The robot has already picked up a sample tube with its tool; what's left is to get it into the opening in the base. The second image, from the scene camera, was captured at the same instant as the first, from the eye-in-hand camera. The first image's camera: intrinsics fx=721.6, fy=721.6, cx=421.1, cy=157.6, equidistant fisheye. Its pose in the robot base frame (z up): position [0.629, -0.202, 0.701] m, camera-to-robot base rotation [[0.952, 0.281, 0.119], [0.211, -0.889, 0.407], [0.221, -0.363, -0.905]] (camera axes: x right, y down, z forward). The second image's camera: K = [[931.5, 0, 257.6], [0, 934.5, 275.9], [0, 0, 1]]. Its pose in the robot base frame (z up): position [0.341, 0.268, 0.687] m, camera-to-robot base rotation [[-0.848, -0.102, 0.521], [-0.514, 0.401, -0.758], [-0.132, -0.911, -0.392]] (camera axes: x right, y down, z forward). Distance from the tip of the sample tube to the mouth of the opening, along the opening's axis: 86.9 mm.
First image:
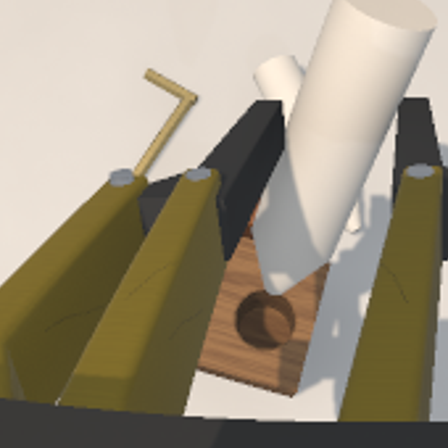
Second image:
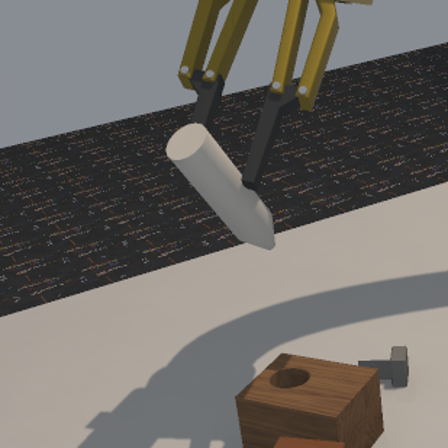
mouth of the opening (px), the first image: x=265, y=319
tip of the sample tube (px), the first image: x=274, y=288
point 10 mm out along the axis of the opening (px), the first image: x=265, y=315
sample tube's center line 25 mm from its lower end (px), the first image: x=296, y=228
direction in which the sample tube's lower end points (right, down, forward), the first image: [-0.38, 0.77, 0.51]
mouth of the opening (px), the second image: x=289, y=377
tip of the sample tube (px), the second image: x=270, y=245
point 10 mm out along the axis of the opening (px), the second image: x=287, y=363
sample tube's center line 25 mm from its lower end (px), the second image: x=250, y=221
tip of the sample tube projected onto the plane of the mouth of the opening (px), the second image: x=288, y=374
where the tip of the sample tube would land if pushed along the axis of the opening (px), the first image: x=269, y=327
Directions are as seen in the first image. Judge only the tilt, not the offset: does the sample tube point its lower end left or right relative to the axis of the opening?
left
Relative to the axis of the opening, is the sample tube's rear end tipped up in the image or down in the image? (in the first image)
up
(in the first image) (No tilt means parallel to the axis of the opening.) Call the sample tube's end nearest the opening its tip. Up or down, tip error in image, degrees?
Down 32°
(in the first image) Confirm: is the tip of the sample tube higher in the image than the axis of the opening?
no
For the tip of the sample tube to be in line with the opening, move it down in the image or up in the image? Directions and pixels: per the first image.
up
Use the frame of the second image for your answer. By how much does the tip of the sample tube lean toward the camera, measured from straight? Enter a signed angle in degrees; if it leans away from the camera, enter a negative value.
-27°
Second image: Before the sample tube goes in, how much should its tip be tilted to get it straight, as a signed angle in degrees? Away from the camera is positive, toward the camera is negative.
-27°
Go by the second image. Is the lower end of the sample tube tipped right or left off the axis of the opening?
right
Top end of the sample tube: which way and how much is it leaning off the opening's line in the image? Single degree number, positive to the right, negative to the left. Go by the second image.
-22°
